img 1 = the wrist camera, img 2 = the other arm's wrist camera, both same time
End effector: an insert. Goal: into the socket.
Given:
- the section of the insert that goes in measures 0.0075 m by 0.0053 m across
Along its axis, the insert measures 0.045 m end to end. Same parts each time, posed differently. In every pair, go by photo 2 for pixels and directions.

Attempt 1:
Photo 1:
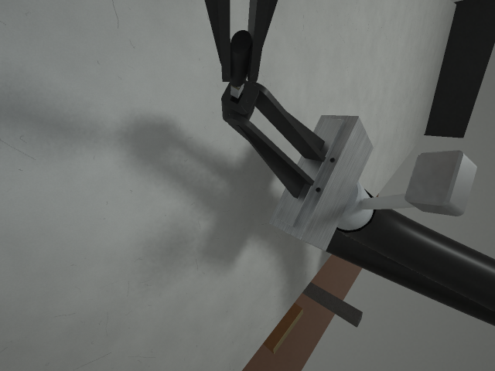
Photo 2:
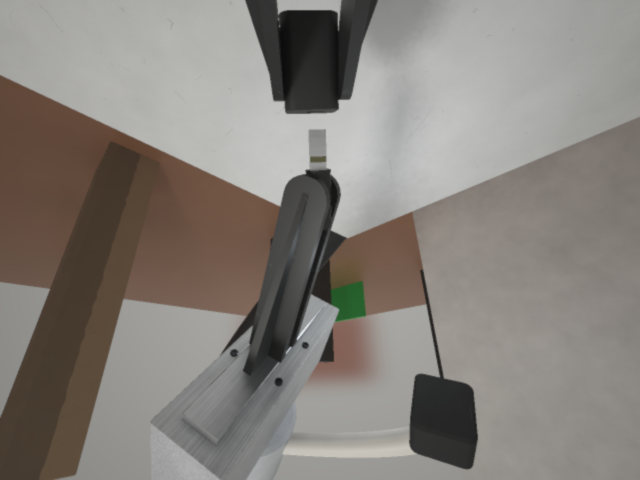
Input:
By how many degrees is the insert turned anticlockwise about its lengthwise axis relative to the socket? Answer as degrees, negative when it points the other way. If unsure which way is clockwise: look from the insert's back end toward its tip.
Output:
0.0

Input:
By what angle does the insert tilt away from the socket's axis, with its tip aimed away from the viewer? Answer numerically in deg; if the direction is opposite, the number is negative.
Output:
0.0

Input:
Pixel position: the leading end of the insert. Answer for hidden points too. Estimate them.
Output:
[316, 129]

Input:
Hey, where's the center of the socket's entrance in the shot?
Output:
[316, 112]

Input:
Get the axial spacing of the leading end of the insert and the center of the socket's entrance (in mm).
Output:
7.1 mm

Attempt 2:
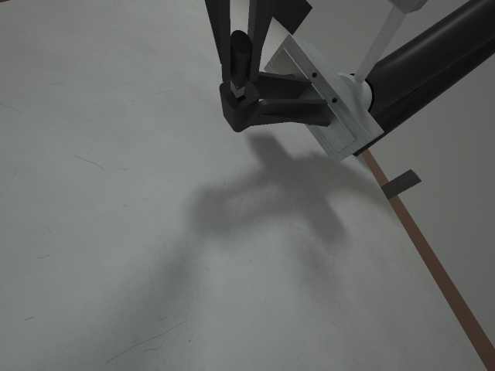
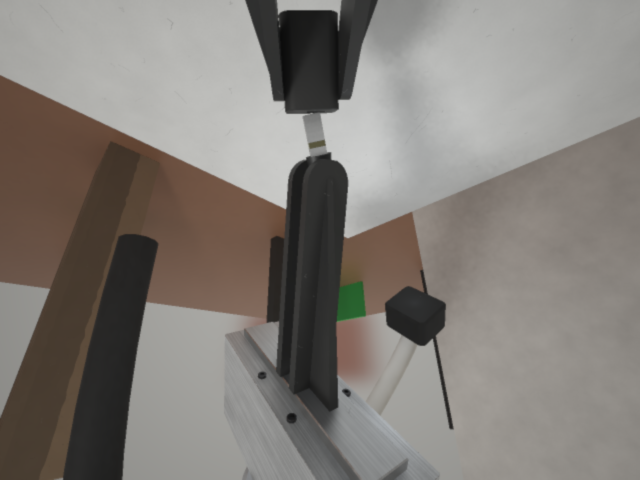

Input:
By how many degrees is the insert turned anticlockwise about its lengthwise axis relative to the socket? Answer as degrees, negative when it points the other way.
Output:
-2.1

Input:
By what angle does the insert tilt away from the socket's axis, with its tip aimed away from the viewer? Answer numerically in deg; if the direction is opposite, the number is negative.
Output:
-2.5

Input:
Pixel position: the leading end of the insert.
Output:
[311, 114]

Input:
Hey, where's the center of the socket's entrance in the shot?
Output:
[316, 112]

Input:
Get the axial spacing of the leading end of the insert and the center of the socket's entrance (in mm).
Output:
0.8 mm

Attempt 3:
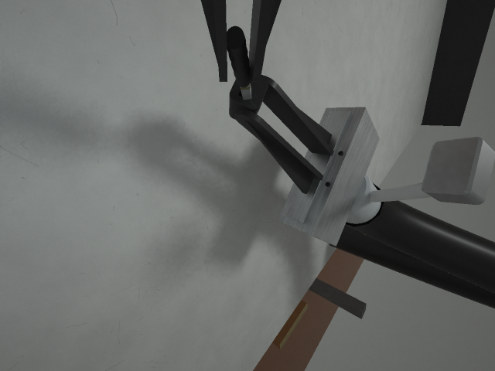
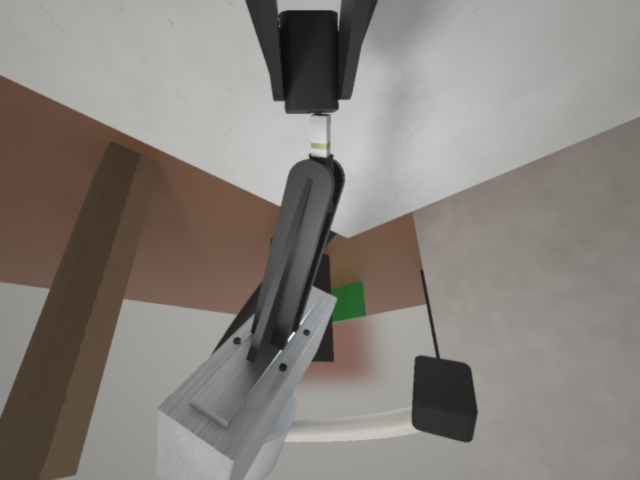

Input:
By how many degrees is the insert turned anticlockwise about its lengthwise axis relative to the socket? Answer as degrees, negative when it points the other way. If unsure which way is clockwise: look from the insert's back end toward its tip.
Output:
26.8

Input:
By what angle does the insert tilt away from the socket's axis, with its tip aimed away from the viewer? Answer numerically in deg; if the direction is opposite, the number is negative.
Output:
-13.2

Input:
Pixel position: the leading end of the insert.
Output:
[320, 114]

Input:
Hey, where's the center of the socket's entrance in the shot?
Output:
[316, 112]

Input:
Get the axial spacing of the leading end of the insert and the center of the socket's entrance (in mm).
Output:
1.3 mm

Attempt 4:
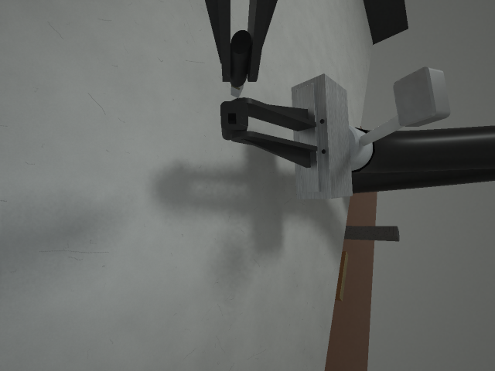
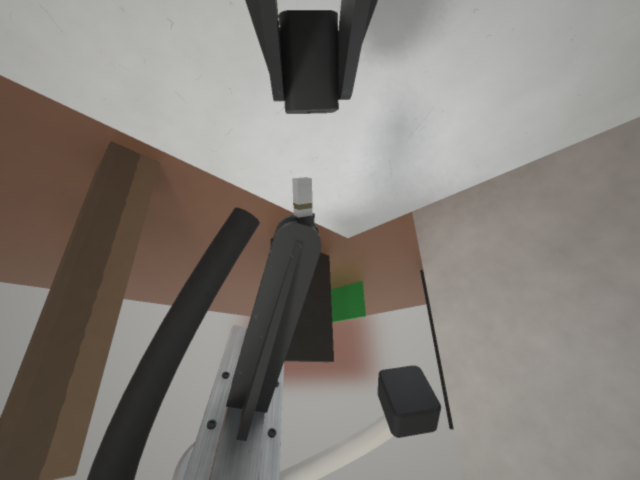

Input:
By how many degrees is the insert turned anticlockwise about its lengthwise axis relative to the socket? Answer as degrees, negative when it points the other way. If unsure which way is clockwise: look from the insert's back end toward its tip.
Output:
-25.5

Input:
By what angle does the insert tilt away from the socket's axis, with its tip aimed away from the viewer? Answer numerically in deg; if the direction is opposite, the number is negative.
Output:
0.0

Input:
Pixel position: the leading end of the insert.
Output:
[302, 178]

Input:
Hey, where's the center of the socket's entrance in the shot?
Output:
[316, 112]

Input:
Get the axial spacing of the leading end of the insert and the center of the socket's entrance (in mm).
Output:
27.6 mm

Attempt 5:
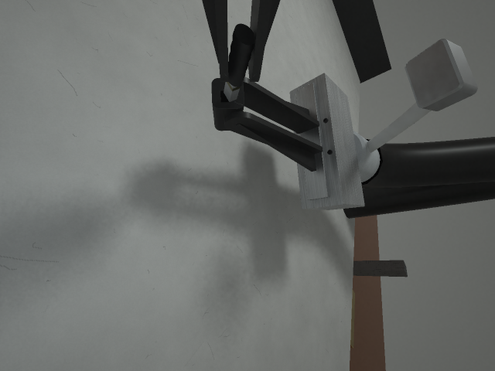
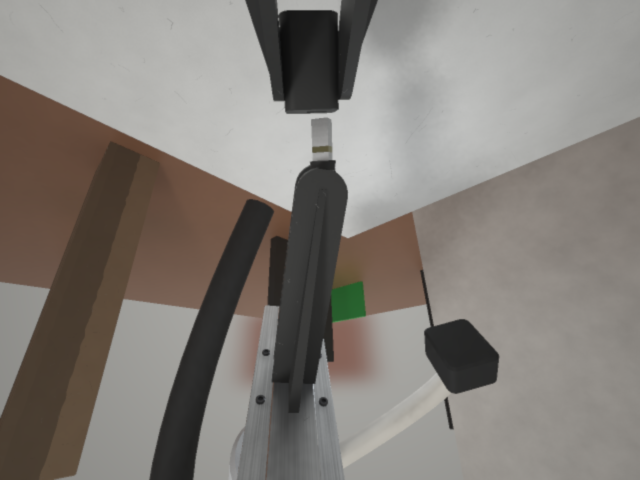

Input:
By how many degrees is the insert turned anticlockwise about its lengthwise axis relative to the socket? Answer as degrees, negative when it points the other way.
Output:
26.6

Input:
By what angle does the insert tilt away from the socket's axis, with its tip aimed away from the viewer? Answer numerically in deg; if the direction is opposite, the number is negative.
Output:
7.1

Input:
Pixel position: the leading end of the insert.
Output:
[321, 119]

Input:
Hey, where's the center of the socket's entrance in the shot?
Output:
[316, 112]

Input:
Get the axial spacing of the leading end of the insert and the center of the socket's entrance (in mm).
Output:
3.1 mm

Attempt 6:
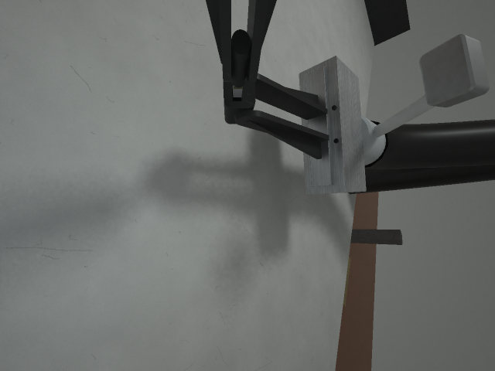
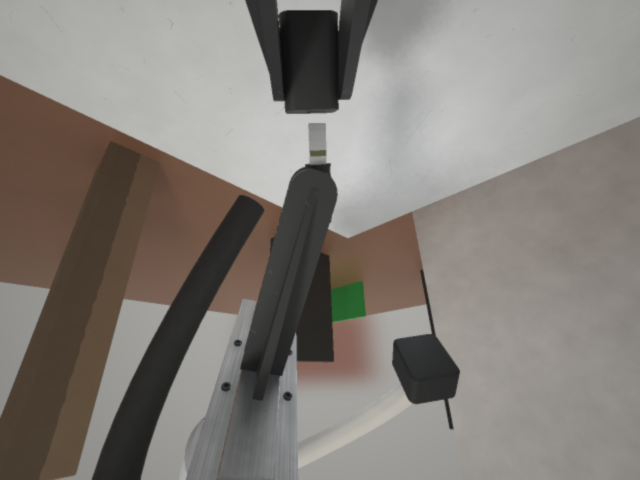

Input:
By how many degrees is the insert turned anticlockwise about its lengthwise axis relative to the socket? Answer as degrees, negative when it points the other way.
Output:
0.0

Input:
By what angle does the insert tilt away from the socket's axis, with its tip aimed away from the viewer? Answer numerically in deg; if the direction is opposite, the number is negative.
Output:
0.0

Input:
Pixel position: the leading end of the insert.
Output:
[316, 123]

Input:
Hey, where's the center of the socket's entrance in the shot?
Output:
[316, 112]

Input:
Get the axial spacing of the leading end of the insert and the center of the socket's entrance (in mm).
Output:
4.5 mm
